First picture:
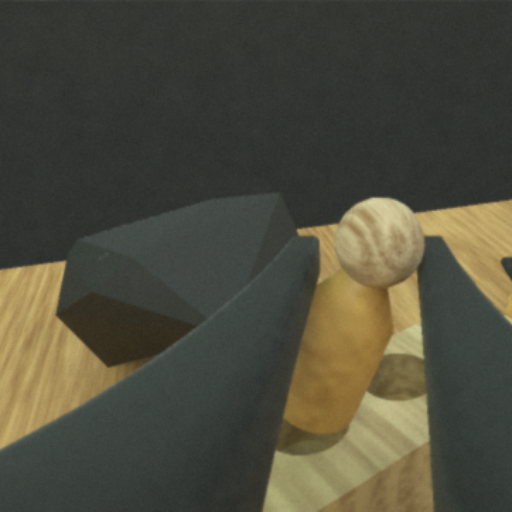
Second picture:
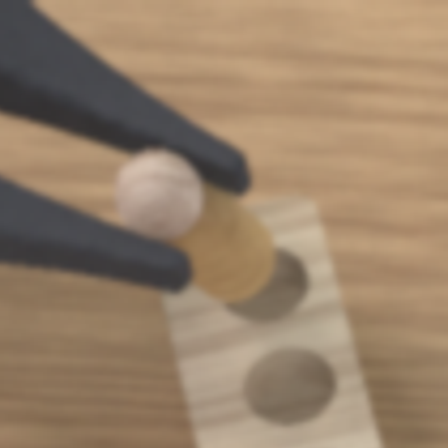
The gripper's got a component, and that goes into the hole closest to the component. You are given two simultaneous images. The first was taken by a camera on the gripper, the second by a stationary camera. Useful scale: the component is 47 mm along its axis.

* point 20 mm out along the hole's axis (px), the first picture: (302, 342)
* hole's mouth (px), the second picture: (263, 283)
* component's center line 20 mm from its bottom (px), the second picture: (196, 227)
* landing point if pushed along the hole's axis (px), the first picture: (314, 436)
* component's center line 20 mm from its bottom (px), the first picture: (345, 322)
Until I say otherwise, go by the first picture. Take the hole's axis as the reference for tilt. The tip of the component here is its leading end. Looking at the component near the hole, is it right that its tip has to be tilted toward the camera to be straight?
Yes
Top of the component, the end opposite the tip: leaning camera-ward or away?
Camera-ward
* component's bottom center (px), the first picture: (312, 398)
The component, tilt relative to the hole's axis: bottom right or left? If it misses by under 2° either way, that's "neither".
left
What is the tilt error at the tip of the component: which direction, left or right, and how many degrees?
Left, 20°
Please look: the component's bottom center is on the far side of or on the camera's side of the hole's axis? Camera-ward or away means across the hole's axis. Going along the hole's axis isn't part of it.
camera's side
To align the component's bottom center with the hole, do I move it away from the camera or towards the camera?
away
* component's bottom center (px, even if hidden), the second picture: (234, 258)
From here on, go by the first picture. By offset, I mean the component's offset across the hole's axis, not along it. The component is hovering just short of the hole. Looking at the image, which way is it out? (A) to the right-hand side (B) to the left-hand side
A
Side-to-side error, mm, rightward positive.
2 mm
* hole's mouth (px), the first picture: (306, 423)
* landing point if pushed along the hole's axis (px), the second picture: (241, 285)
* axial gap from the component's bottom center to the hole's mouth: 0.9 cm
